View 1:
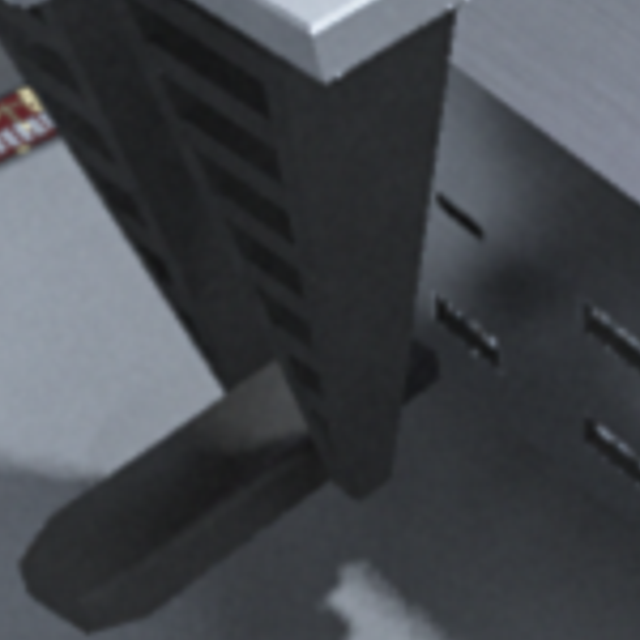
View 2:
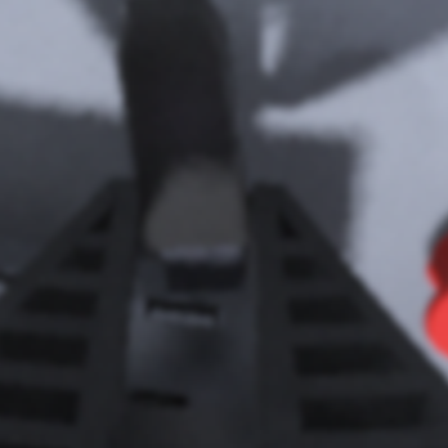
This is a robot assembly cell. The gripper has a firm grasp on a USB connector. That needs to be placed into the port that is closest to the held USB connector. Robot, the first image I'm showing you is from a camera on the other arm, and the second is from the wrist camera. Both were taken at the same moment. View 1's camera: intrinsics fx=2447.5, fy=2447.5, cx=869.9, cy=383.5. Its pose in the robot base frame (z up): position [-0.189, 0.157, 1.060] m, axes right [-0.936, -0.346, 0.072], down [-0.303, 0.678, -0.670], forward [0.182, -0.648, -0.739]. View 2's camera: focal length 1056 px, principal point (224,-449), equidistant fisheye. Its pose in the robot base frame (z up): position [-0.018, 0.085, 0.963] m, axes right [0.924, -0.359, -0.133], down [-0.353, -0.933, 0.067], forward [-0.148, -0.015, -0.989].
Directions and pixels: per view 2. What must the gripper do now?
Swing the USB connector's tail end 7° right and 3° away from the camera, pivoting on its tip. Twist it 8° clockwise, as seen from its tail end. Move the USB connector 4 mm left. Then guide it straight in.
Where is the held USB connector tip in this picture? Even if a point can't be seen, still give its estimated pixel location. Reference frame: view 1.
(404,346)
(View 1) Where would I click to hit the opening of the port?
(468,332)
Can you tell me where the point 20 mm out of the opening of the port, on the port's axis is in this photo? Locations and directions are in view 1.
(338,416)
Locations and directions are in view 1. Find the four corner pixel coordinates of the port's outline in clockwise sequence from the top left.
(434,292), (500,346), (502,373), (436,319)
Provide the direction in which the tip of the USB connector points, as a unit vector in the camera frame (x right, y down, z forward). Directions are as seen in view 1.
[0.59, -0.52, 0.62]
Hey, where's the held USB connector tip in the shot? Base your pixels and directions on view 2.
(207,282)
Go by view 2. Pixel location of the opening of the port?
(182,310)
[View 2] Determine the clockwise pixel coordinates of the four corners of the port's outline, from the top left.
(146,296), (223,305), (219,325), (140,315)
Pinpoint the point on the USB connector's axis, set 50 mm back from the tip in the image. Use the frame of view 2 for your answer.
(169,27)
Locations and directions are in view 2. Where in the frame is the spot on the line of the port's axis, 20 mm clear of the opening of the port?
(183,221)
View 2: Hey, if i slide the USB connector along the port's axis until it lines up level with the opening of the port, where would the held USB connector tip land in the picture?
(206,312)
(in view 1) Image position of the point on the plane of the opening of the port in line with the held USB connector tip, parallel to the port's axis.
(448,318)
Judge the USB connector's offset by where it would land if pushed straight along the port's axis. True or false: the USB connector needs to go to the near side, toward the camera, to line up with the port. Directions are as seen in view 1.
True
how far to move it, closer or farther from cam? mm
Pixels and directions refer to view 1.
closer, 3 mm
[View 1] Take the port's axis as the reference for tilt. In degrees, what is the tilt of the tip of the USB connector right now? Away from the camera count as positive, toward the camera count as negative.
+7°
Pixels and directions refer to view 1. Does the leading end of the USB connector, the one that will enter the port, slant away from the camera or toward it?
away
